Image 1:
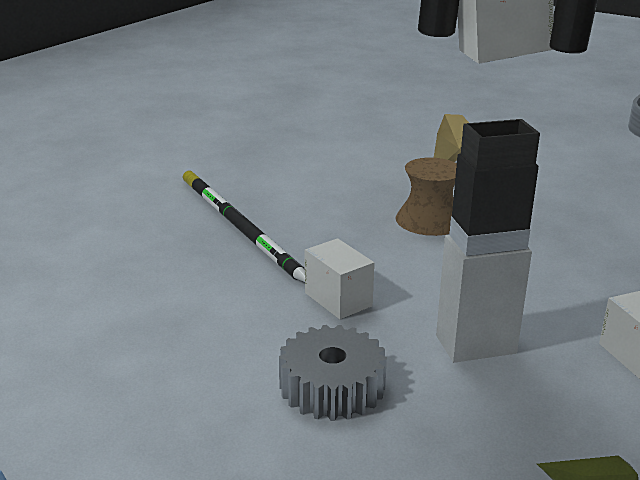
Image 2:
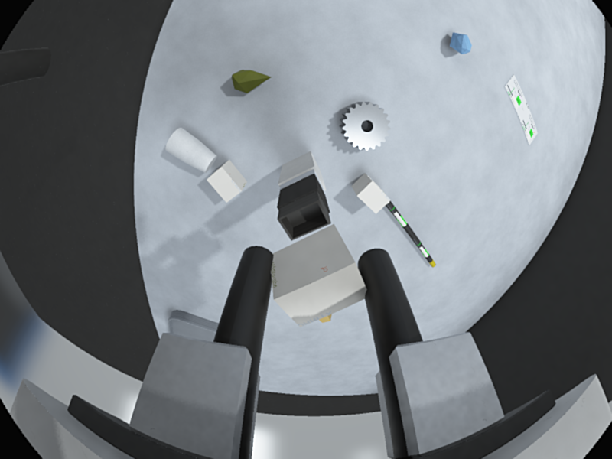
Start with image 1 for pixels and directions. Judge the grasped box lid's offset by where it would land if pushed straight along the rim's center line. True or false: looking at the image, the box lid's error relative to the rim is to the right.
False

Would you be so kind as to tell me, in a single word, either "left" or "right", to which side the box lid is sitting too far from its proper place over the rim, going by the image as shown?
left

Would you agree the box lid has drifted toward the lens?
Yes

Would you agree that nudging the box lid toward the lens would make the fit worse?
Yes

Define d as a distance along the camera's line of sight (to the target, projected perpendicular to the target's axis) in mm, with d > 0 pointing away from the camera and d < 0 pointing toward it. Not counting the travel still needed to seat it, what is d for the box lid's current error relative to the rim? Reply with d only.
-1

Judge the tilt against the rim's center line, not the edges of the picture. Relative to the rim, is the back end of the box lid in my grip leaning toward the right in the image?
No

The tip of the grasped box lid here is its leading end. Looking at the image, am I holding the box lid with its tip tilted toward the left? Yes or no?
No

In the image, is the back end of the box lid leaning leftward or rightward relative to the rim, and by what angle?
Leftward, 8°
